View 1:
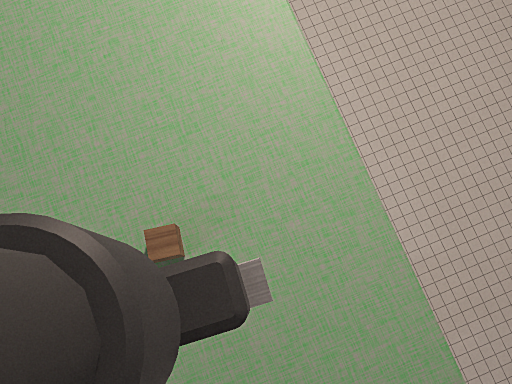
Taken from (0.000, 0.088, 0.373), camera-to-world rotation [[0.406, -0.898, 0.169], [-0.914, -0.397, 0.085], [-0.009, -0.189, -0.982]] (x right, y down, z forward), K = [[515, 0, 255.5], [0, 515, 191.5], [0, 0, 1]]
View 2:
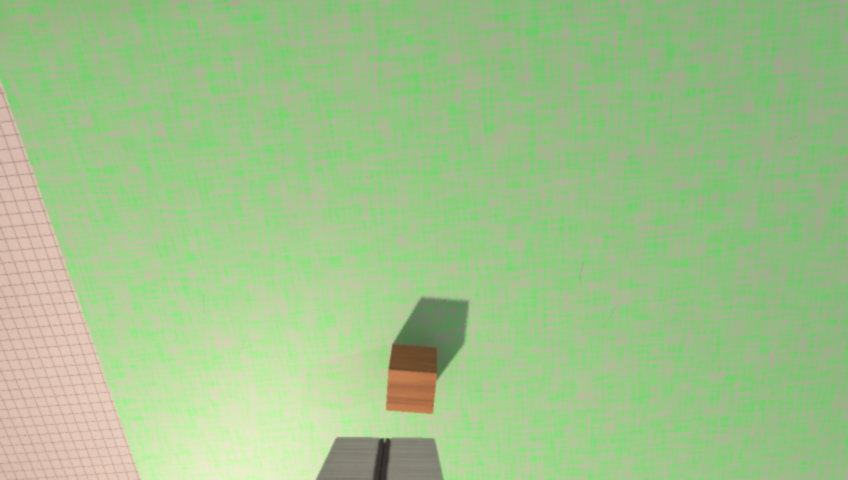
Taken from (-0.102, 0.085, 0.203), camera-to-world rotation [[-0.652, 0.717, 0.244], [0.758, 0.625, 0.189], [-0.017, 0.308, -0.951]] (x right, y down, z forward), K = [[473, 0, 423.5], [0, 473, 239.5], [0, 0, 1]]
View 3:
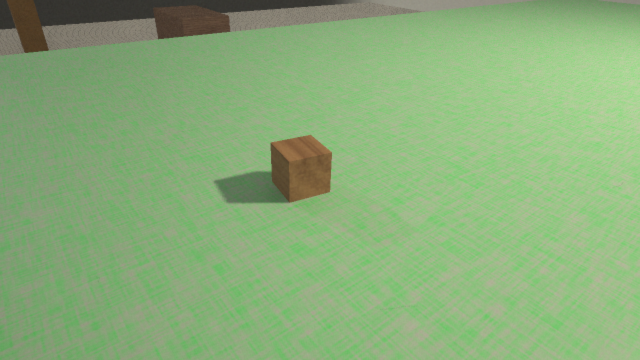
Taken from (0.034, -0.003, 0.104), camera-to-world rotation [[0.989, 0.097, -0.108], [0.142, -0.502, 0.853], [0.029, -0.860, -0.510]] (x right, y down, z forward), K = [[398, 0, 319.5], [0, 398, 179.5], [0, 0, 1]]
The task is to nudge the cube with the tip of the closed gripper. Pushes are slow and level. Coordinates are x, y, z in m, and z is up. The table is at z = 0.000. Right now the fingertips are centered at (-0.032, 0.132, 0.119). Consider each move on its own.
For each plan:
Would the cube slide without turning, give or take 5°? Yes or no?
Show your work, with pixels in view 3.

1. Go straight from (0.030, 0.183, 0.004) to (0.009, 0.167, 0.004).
Center of mass: (300, 167)
Path: (358, 165) to (313, 176)
The line of the push goes through the center of mass.
That leaves almost no lever to turn it.
Answer: Yes

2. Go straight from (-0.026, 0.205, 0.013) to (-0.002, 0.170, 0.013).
Center of mass: (300, 167)
Path: (264, 125) to (293, 156)
The line of the push goes through the center of mass.
That leaves almost no lever to turn it.
Answer: Yes
